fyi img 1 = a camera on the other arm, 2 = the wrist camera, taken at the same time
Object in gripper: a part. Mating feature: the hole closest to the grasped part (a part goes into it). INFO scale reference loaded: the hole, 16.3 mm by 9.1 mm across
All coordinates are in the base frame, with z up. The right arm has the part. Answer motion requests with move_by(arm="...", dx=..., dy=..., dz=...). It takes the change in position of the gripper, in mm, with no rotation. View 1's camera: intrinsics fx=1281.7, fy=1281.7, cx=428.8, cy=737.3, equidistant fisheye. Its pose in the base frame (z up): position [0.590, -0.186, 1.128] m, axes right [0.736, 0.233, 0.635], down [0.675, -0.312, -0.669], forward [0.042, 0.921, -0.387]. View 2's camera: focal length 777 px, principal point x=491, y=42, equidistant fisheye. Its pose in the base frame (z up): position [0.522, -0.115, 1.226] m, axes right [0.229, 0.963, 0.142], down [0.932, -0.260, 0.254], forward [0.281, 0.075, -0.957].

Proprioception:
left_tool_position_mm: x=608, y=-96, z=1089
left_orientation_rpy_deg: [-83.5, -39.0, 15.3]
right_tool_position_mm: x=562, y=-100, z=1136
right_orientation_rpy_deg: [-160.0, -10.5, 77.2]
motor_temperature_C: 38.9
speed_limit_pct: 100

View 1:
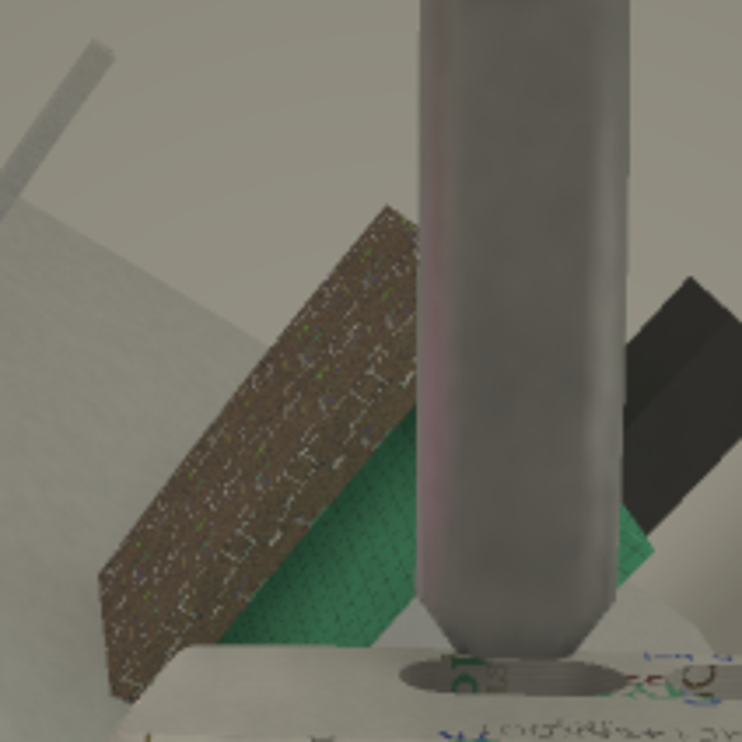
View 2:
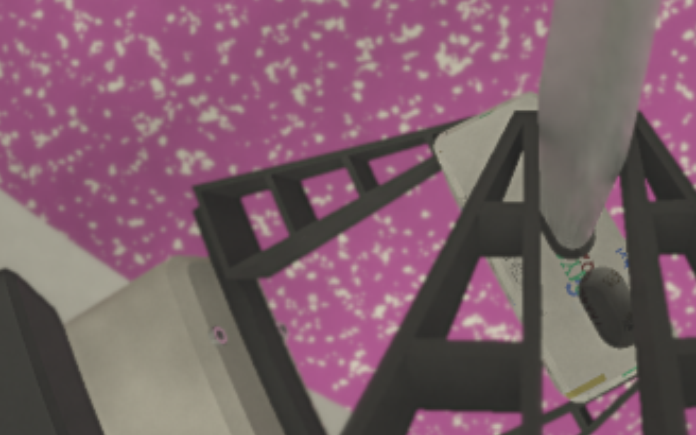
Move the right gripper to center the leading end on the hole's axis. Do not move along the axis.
move_by(arm="right", dx=0, dy=0, dz=0)
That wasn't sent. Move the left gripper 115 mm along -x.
move_by(arm="left", dx=-115, dy=0, dz=0)
